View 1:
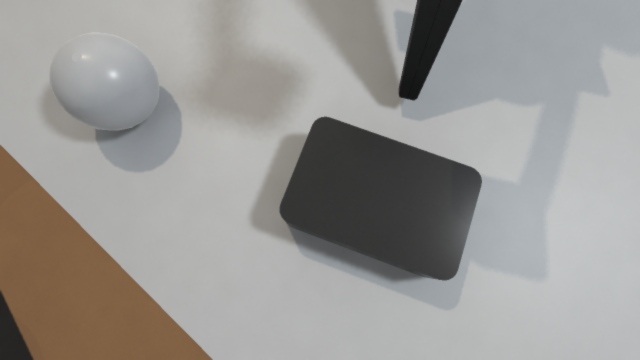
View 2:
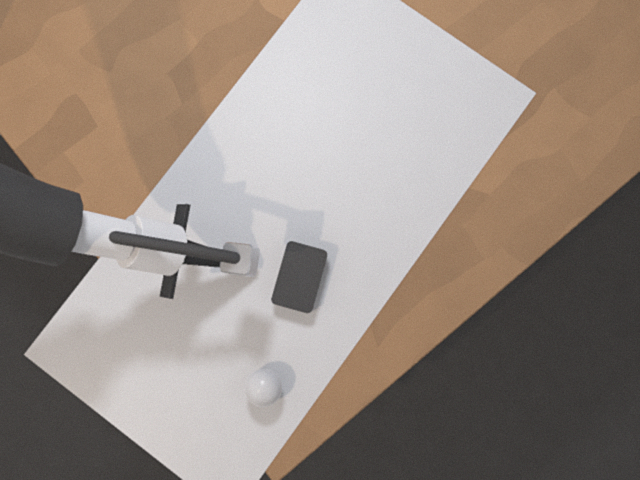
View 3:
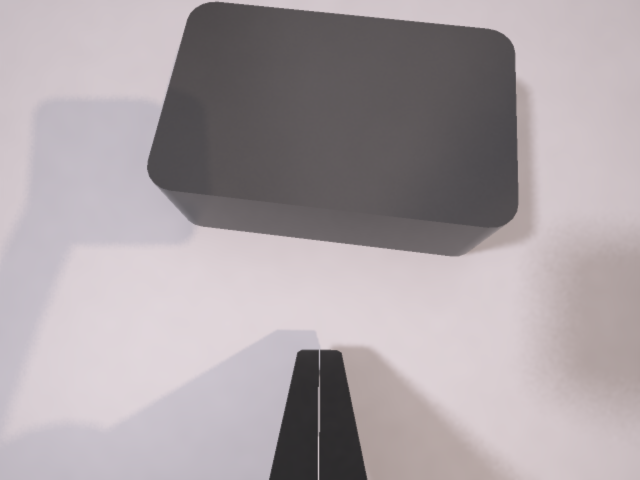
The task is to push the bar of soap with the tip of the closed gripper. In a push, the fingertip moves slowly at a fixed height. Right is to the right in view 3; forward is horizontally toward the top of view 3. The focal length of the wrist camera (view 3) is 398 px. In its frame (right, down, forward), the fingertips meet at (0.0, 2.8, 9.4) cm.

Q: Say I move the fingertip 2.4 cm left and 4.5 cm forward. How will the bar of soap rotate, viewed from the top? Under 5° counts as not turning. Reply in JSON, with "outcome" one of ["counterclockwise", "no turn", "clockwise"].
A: {"outcome": "clockwise"}
